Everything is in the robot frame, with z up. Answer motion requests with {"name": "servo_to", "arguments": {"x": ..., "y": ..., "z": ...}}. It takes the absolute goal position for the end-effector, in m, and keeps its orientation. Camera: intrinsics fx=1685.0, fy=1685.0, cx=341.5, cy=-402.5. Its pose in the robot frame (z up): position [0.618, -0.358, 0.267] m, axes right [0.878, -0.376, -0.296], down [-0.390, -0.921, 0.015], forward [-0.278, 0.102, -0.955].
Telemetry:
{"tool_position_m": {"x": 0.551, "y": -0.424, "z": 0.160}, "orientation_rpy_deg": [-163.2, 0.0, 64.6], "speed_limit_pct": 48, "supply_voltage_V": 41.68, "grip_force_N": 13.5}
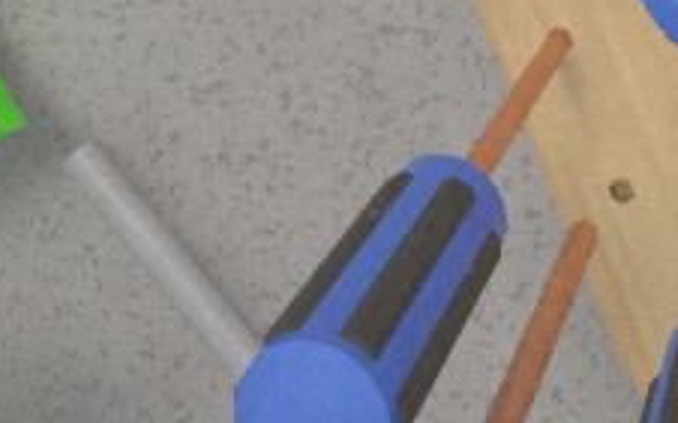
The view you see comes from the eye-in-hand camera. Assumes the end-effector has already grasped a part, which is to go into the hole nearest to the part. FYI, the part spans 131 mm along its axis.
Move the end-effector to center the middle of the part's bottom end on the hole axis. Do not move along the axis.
{"name": "servo_to", "arguments": {"x": 0.547, "y": -0.431, "z": 0.160}}
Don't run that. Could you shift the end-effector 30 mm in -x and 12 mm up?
{"name": "servo_to", "arguments": {"x": 0.521, "y": -0.424, "z": 0.172}}
